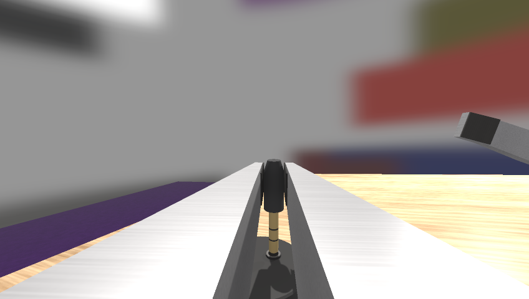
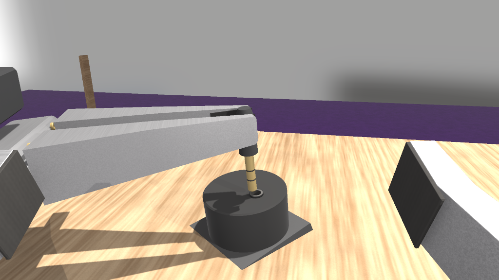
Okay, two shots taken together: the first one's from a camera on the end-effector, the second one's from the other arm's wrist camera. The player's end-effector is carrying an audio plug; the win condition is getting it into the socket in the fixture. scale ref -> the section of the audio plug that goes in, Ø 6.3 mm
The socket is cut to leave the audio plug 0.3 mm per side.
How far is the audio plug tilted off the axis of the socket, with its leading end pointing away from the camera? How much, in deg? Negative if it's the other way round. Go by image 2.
0

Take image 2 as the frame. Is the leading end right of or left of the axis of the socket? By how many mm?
left, 2.4 mm
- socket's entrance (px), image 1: [273, 253]
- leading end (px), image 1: [273, 251]
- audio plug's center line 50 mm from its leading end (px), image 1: [273, 178]
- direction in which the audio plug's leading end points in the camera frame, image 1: [0.00, 0.99, 0.14]
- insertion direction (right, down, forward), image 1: [0.00, 0.99, 0.14]
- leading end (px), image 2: [252, 190]
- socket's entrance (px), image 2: [256, 192]
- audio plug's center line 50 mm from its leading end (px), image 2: [245, 125]
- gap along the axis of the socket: 2.9 mm
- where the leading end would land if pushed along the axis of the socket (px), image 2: [252, 193]
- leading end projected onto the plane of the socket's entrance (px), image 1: [273, 255]
